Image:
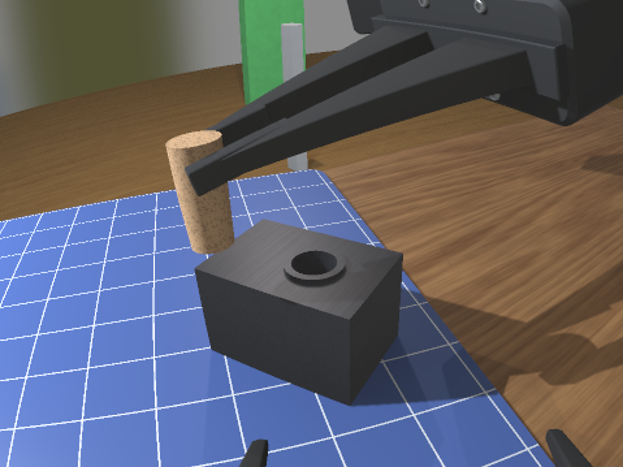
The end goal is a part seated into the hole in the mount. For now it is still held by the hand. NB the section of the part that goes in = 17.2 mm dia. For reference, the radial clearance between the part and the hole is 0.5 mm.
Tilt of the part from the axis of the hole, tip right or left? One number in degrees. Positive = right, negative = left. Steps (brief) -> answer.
Tip at (213, 243)
30 mm back along its center line: (197, 161)
If it were straight, that would be at (201, 161)
The difference has a component of 4.2 px left
At about 3.05 px/mm, that's 4.2 / 3.05 = 1.4 mm
Its rear end leans asin(1.4 / 30) = 3° that way, so its tip points right
So: 3

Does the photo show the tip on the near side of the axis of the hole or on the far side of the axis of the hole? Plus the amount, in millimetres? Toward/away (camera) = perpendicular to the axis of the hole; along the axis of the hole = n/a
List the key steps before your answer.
Tip at (213, 243), hole at (314, 262)
Gap along the axis ≈ 19.5 mm
Pushed straight in, it lands at (220, 289)
Its miss has a component of 16.9 px to the near side
Scale that way ≈ 1.44 px/mm
Offset = 16.9 / 1.44 = 11.7 mm
So: 11.7 mm to the near side

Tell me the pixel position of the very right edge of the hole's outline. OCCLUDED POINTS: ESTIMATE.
(336, 260)

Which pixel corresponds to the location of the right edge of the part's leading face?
(234, 240)

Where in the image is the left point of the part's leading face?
(191, 246)

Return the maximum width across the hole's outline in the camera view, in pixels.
46

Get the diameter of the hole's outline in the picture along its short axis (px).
24

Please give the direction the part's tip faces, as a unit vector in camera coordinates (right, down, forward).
[0.06, 0.88, 0.48]
